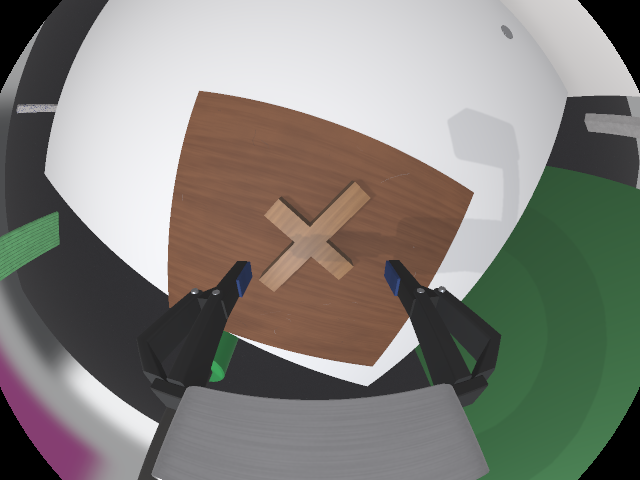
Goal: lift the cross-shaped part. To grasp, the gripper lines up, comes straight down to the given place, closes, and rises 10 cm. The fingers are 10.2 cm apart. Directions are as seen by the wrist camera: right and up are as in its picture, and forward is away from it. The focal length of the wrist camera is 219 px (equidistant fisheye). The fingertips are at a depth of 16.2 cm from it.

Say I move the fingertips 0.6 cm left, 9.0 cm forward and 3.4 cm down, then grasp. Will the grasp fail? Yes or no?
Yes

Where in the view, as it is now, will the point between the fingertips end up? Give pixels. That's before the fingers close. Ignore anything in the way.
[313, 288]

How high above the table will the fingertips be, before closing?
0.8 cm

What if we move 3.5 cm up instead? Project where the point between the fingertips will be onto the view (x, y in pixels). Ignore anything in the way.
[318, 222]

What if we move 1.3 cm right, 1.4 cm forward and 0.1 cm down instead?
[334, 268]
